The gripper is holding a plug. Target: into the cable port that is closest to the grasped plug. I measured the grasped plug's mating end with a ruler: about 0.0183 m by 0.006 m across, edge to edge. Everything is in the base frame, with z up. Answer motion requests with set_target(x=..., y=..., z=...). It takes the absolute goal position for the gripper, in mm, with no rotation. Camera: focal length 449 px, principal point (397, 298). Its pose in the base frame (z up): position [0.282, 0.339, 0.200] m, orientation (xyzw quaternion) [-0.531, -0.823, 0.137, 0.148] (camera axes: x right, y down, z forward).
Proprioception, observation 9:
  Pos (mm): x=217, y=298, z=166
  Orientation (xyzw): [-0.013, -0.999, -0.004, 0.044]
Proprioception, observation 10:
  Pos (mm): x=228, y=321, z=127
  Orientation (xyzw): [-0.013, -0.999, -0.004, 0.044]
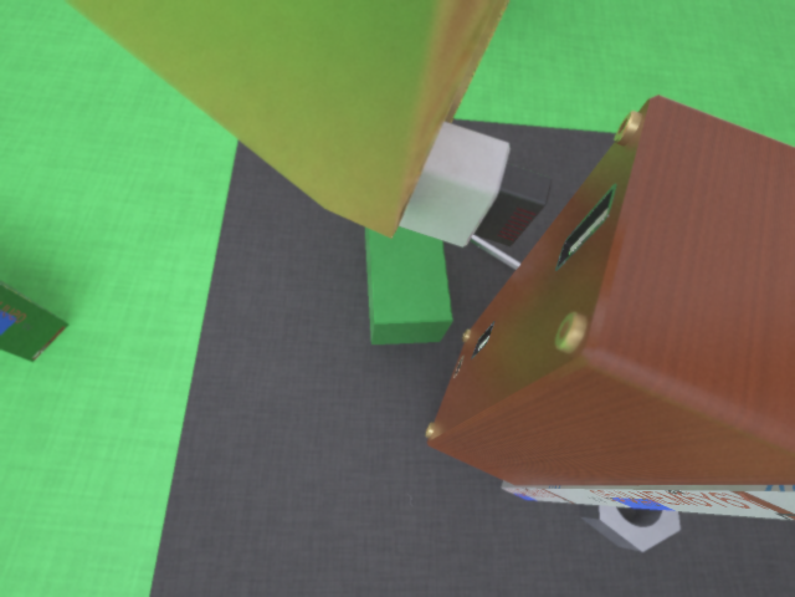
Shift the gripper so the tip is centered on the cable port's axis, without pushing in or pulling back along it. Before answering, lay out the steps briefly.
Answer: Now at x=228, y=321, z=127
Move by x=0, y=0, z=2
x: 228 + 0 = 228
y: 321 + 0 = 321
z: 127 + 2 = 129
Final answer: set_target(x=228, y=321, z=129)

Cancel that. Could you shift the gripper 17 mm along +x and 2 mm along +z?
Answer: set_target(x=245, y=321, z=129)

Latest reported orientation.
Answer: [-0.013, -0.999, -0.004, 0.044]
